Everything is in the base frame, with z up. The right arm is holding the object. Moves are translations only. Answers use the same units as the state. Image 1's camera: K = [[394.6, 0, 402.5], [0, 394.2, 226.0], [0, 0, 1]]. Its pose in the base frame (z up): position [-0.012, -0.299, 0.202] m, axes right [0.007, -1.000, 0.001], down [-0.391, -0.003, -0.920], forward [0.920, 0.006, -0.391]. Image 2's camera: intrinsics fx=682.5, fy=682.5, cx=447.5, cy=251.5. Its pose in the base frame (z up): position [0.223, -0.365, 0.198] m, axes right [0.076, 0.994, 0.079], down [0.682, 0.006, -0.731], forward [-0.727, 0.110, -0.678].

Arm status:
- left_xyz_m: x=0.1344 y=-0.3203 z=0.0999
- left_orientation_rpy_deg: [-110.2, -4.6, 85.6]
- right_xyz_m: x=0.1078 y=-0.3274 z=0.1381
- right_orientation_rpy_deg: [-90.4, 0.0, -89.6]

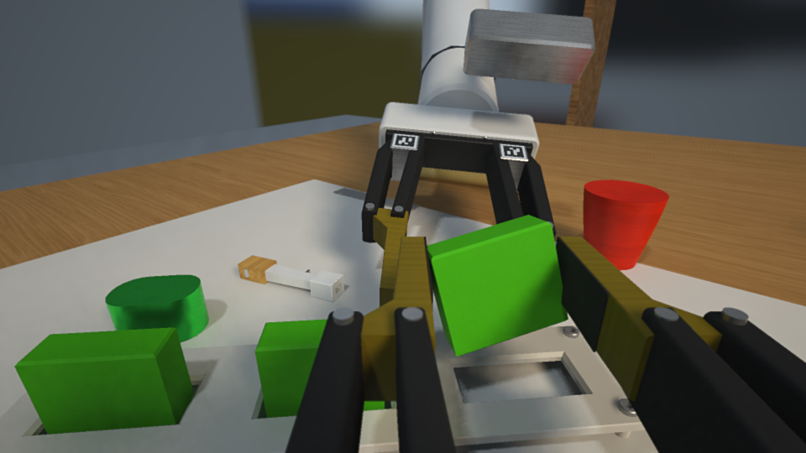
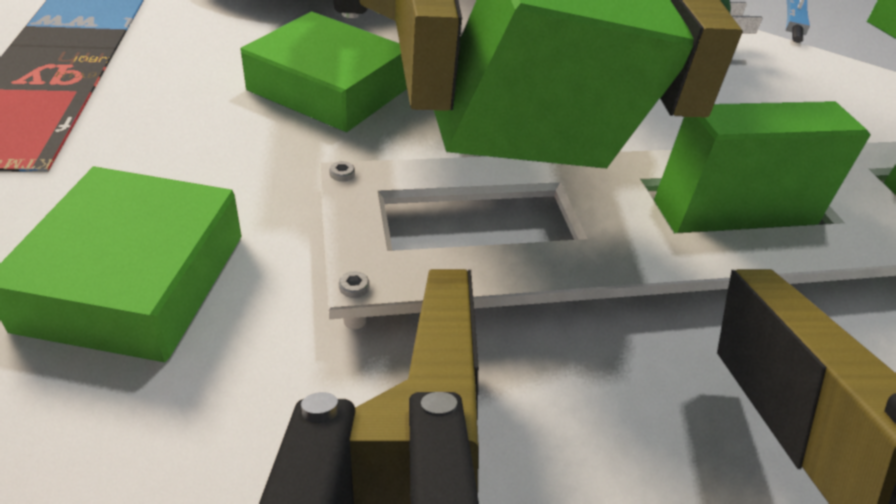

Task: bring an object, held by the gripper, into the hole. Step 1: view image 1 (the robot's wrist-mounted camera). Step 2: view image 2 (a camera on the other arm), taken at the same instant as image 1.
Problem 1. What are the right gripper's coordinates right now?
x=0.1078 y=-0.3274 z=0.1381

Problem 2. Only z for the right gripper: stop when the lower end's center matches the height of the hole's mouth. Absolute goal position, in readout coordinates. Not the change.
x=0.1078 y=-0.3274 z=0.1174

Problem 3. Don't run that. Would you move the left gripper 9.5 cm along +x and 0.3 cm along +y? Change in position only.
x=0.0950 y=0.0030 z=0.0000
